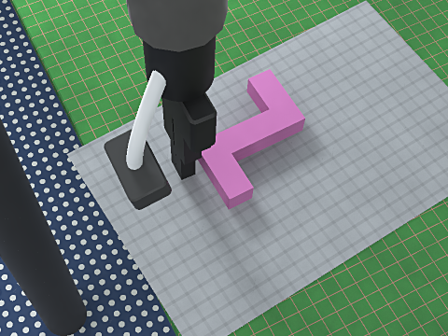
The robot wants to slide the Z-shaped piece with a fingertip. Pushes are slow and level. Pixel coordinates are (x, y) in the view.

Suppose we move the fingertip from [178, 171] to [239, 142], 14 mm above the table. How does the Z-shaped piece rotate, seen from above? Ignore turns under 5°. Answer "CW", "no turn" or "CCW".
no turn
